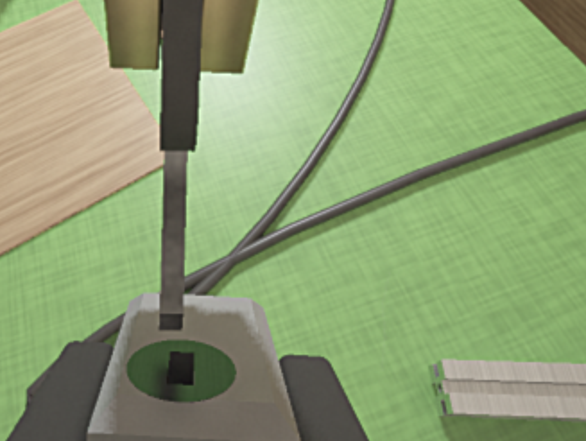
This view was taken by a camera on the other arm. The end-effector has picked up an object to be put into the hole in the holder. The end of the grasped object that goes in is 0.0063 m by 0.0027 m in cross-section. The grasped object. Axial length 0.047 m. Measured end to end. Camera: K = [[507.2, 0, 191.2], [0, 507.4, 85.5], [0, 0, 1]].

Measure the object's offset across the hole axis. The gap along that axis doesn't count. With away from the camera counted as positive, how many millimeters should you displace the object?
-4 mm

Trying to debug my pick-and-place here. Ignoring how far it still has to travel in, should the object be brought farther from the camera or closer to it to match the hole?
Closer

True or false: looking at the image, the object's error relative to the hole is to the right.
False

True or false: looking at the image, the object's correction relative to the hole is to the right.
True

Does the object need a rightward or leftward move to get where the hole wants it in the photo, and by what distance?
Rightward, 1 mm
